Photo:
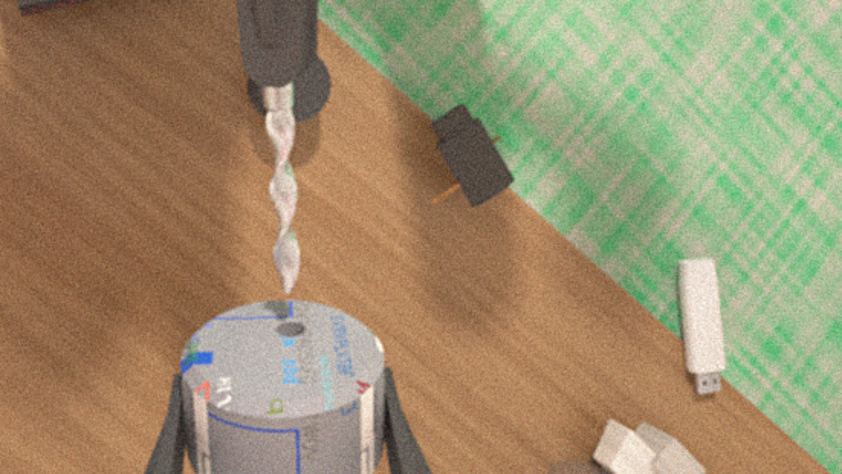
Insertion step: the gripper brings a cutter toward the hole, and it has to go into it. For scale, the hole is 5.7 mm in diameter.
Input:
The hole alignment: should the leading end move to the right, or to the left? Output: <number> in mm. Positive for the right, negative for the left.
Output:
0

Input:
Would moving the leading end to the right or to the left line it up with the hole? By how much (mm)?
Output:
0 mm

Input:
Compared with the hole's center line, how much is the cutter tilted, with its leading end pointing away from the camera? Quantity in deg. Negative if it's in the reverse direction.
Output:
2.0

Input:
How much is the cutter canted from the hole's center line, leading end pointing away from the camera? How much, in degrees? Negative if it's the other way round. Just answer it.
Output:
2.0

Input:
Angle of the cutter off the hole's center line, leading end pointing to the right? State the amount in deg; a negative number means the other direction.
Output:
0.8

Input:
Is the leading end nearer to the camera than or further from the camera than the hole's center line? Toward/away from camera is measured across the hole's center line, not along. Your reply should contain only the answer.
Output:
Further

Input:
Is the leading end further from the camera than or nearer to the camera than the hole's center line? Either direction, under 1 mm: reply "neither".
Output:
Further
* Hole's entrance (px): (290, 328)
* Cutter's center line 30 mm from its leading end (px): (280, 142)
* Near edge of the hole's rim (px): (290, 336)
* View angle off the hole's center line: 59.3 degrees
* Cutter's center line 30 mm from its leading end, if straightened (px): (282, 140)
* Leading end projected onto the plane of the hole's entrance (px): (288, 324)
